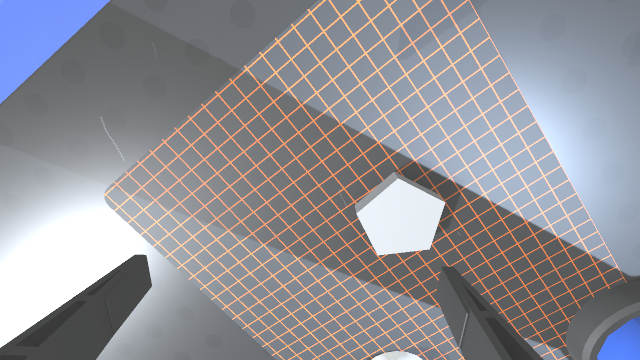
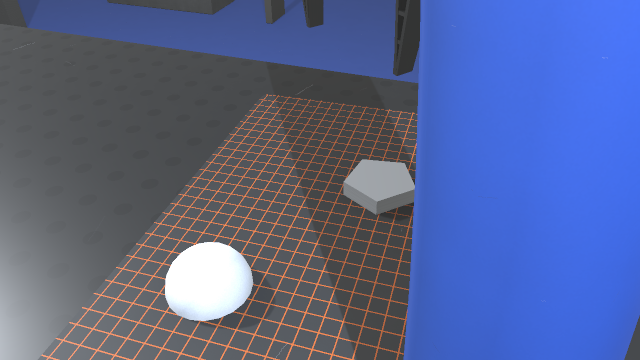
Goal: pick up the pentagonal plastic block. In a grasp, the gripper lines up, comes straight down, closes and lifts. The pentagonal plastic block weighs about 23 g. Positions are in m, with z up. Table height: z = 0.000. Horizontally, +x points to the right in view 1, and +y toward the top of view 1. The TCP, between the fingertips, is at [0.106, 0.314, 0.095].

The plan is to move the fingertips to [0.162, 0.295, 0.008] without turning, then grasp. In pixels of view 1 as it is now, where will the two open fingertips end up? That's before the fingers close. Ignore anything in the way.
[310, 214] and [478, 220]

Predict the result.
It's held firmly, and lifts cleanly.

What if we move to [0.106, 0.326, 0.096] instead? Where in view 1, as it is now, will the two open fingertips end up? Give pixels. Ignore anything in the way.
[141, 244] and [443, 256]

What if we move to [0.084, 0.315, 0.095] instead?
[91, 266] and [380, 277]

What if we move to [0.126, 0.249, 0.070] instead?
[235, 346] and [445, 354]

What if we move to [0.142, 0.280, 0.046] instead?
[270, 268] and [467, 276]
